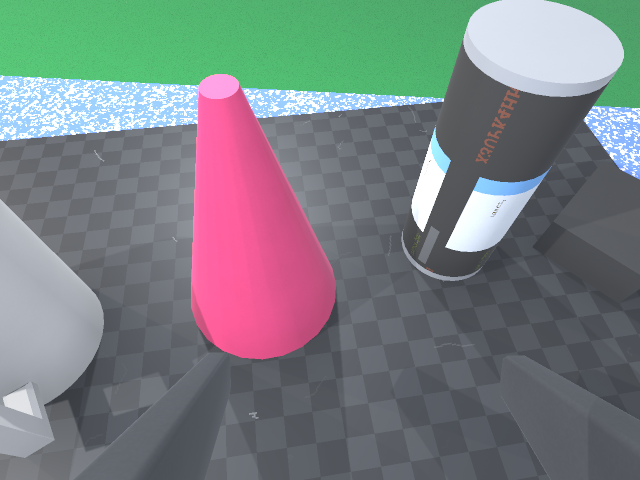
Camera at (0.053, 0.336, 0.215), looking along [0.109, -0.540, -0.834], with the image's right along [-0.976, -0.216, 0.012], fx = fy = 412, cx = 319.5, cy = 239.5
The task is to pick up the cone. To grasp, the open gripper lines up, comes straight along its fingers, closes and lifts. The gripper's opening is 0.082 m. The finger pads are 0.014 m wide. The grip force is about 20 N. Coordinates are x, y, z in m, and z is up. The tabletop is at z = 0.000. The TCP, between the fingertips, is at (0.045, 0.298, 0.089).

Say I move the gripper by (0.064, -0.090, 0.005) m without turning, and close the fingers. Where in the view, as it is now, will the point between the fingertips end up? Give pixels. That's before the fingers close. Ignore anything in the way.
(252, 127)

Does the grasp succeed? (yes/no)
yes
